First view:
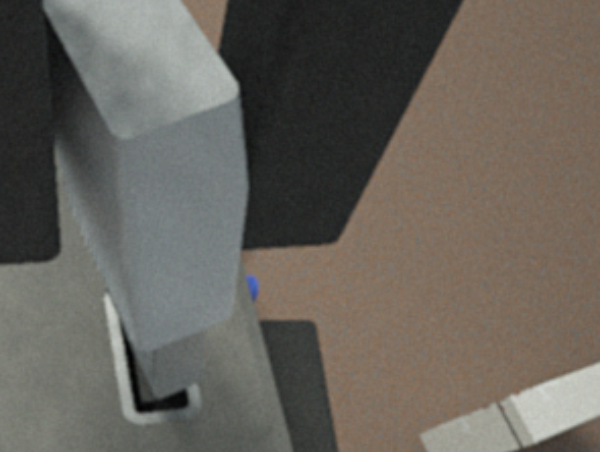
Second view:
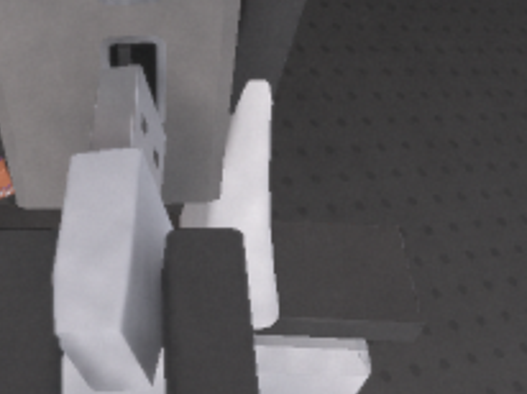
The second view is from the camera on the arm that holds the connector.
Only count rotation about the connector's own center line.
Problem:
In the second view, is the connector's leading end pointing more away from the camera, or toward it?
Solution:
Away

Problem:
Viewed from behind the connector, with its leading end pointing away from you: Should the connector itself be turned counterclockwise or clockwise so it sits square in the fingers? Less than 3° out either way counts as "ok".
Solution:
Clockwise
